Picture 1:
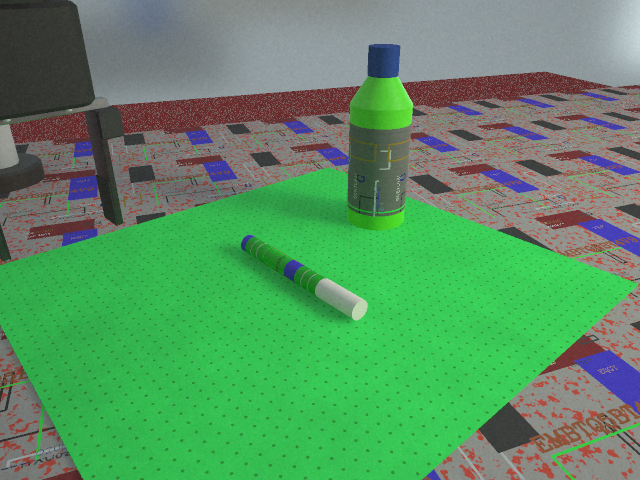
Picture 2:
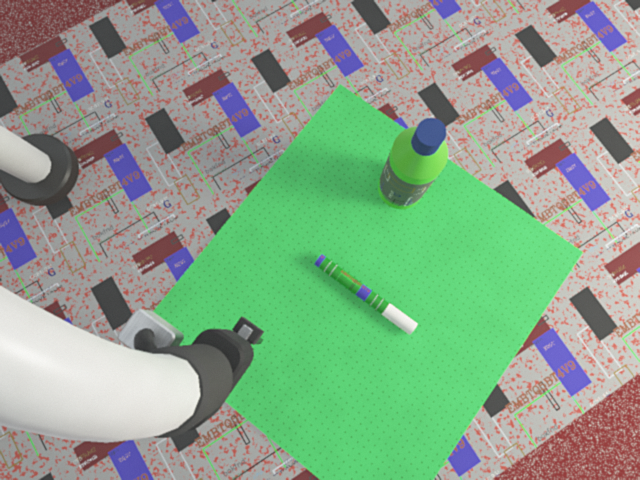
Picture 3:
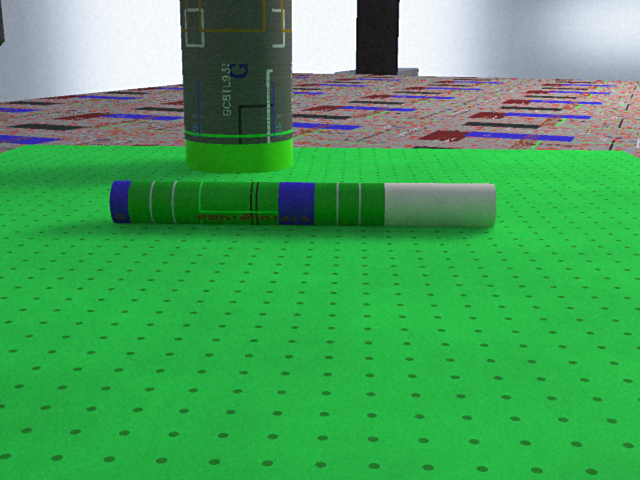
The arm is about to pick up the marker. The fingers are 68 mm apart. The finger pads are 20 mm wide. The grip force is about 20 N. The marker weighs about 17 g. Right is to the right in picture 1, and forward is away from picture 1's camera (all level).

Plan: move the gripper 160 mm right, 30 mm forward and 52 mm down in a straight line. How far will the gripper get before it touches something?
All the way
